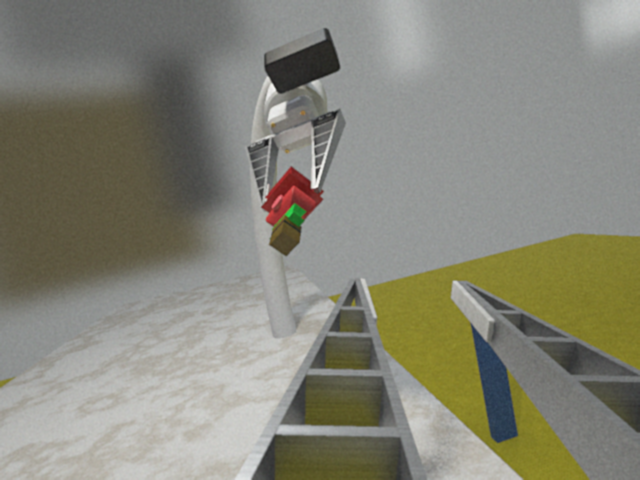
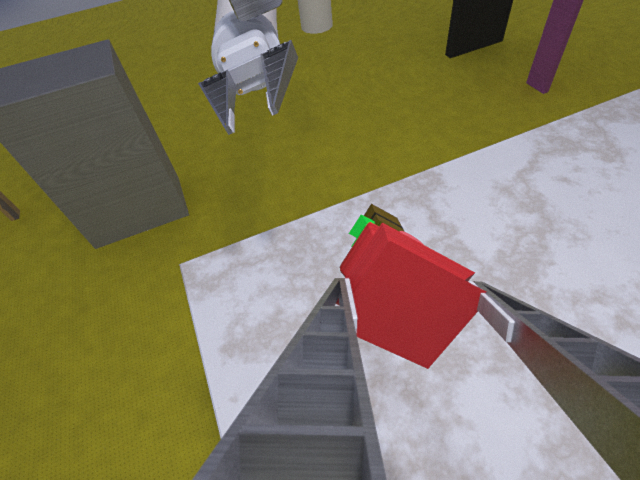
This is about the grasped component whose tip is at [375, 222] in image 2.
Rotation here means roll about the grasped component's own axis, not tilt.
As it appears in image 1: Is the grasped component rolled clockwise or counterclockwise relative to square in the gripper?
Counterclockwise

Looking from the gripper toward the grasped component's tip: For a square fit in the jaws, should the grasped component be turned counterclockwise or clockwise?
Counterclockwise

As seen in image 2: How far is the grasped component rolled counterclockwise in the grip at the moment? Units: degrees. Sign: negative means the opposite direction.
-28

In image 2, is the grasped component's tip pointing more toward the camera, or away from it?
Away

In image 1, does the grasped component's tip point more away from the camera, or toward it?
Toward
